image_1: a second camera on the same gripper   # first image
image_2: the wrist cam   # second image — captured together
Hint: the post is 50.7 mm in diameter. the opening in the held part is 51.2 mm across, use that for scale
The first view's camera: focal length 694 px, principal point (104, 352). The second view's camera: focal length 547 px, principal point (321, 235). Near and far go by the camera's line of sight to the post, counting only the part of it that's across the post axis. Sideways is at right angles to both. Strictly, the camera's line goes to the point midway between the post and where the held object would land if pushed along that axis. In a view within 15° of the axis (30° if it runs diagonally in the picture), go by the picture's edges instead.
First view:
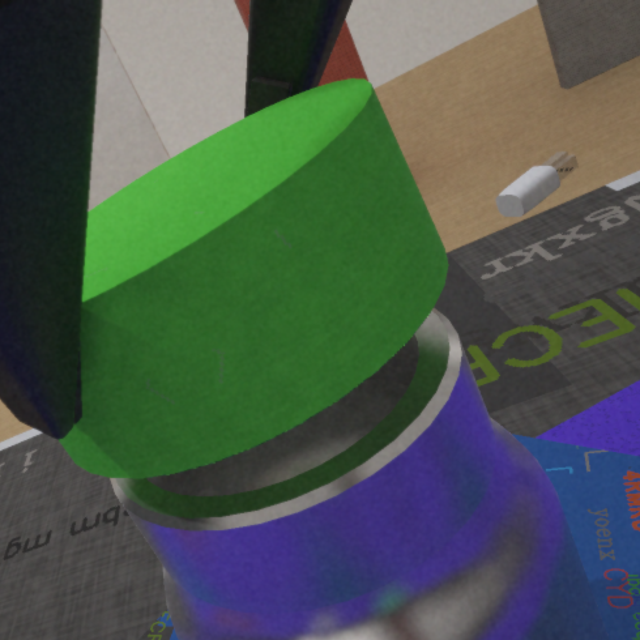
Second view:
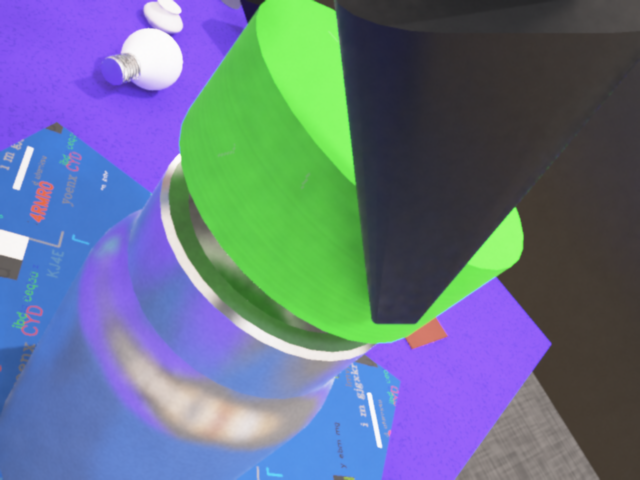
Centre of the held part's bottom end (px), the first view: (236, 338)
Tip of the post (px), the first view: (263, 389)
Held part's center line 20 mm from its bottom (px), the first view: (162, 212)
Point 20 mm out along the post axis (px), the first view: (201, 269)
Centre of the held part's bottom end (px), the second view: (319, 205)
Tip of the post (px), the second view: (291, 235)
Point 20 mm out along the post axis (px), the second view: (356, 163)
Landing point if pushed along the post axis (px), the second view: (292, 235)
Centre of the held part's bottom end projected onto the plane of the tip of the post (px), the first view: (263, 389)

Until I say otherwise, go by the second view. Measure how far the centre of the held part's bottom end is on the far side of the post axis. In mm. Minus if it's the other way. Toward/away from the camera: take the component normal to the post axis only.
0.1

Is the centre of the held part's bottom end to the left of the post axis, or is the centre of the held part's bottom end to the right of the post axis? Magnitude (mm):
0.0 mm

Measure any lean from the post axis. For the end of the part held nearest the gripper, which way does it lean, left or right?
right

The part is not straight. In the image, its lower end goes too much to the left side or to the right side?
left
